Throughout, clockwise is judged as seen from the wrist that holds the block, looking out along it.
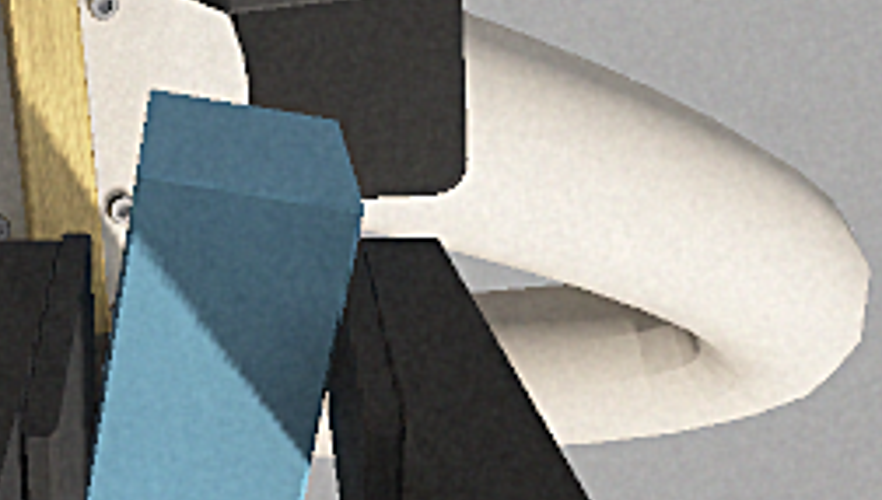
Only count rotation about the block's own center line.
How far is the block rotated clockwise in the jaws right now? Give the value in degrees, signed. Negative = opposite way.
10.1
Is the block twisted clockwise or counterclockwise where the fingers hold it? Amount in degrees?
10.1° clockwise
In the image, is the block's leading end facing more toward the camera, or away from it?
Away
